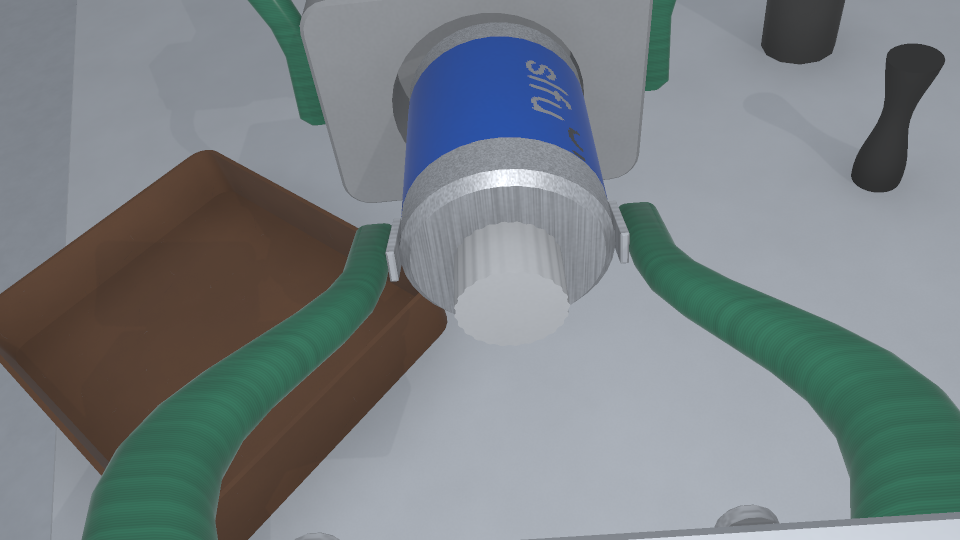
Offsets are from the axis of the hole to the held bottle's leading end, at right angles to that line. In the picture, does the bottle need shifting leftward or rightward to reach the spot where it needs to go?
It needs shifting leftward.
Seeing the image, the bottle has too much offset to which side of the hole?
The right
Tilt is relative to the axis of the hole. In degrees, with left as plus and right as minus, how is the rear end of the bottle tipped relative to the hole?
+2°
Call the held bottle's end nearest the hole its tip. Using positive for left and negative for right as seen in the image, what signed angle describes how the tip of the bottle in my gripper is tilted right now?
-2°
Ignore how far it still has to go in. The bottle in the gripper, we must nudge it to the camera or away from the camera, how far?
Away from the camera, 3 mm.
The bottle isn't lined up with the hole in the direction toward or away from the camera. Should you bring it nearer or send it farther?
Farther
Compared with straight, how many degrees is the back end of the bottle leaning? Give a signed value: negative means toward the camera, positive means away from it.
+2°
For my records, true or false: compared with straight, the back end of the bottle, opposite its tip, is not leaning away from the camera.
False
